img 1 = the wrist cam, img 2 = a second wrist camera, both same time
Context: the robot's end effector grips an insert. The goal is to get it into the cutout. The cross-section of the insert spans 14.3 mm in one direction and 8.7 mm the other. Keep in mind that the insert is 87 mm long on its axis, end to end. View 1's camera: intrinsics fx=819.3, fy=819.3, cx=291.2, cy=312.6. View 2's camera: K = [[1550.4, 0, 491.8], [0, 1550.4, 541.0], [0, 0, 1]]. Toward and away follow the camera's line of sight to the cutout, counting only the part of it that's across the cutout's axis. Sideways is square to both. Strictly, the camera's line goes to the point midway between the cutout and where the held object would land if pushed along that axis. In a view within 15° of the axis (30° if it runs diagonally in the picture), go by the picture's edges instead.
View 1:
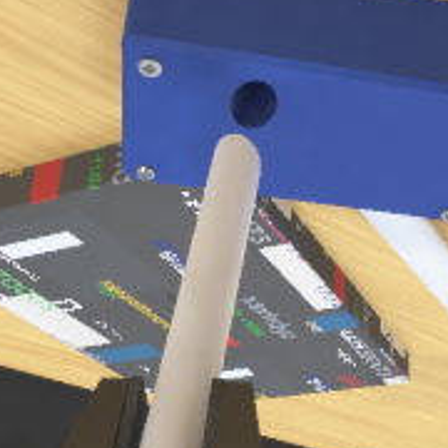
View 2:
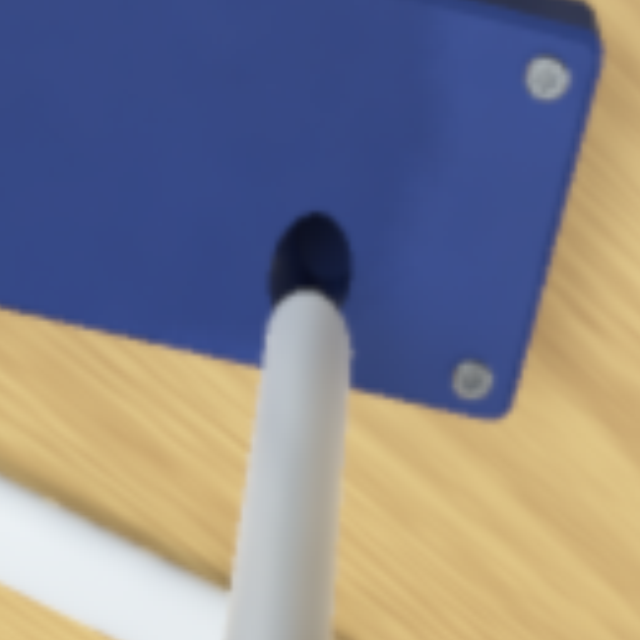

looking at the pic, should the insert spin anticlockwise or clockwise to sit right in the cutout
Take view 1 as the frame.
clockwise
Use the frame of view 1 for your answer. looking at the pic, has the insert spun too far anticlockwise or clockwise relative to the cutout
anticlockwise
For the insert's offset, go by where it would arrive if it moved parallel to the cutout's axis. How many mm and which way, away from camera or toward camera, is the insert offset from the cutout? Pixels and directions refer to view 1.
2.6 mm toward the camera.
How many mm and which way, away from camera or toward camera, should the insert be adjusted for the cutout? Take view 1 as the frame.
2.6 mm away from the camera.
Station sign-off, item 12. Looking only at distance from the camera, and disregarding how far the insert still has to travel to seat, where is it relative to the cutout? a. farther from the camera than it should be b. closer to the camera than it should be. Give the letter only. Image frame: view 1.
b
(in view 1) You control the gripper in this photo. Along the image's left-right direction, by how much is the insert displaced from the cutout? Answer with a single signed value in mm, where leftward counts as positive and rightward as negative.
+2.2 mm
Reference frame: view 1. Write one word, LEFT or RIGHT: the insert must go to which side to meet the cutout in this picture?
RIGHT
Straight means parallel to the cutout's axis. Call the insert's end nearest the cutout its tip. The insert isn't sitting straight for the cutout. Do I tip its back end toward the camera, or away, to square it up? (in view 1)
Away
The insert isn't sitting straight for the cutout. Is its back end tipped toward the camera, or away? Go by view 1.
Toward
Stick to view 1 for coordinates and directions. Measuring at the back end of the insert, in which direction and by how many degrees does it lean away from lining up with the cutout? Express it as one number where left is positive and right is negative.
+5°
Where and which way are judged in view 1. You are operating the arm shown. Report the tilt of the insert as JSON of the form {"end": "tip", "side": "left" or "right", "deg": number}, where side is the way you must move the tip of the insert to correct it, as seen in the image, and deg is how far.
{"end": "tip", "side": "left", "deg": 5}
